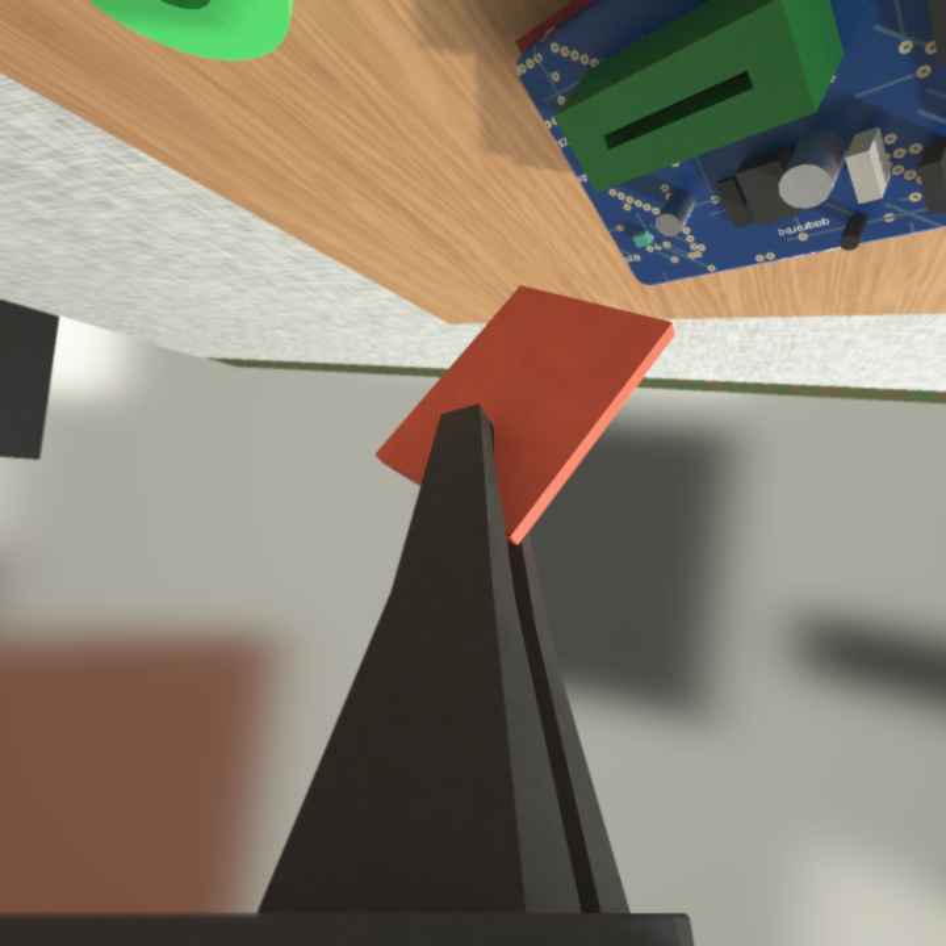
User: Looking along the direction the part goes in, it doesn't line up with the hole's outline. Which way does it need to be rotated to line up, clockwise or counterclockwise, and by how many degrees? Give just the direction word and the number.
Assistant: counterclockwise 17

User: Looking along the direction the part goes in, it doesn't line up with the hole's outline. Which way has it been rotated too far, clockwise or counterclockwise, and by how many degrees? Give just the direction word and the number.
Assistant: clockwise 17

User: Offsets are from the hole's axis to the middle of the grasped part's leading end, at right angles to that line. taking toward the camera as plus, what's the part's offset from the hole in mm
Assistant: -1 mm

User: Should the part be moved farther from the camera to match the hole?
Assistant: No

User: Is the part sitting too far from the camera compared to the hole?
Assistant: Yes

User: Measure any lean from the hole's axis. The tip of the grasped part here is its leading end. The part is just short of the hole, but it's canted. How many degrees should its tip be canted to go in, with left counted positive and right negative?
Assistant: +7°

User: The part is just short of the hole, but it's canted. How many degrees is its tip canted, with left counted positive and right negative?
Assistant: -7°

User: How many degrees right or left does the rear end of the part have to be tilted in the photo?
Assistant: 7° right.

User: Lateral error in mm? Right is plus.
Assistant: 5 mm

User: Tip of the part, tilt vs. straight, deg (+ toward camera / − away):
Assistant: 7°

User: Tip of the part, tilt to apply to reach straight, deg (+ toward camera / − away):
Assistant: -7°

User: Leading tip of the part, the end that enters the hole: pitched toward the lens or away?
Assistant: Toward the lens
